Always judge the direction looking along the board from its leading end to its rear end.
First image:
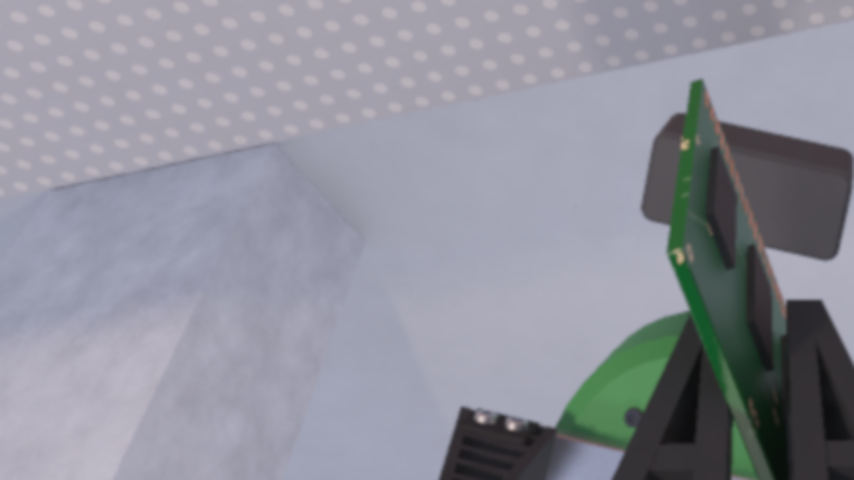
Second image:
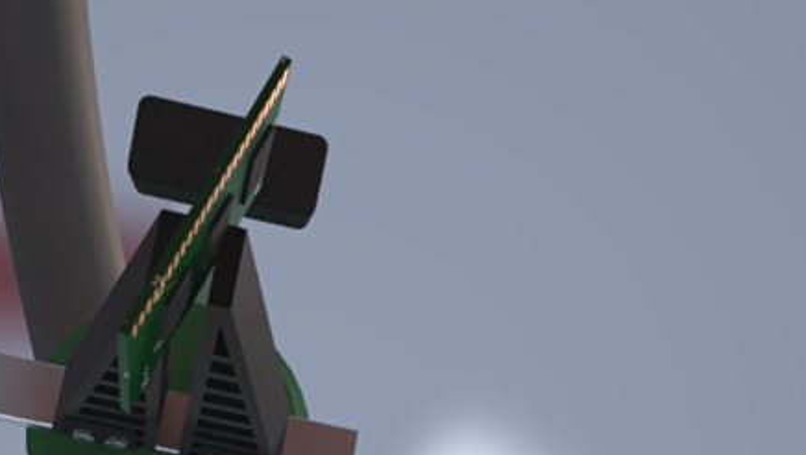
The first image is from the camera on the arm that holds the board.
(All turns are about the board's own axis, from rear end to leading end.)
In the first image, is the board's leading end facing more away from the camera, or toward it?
away

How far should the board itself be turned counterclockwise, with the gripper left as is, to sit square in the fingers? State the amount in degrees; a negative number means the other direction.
+17
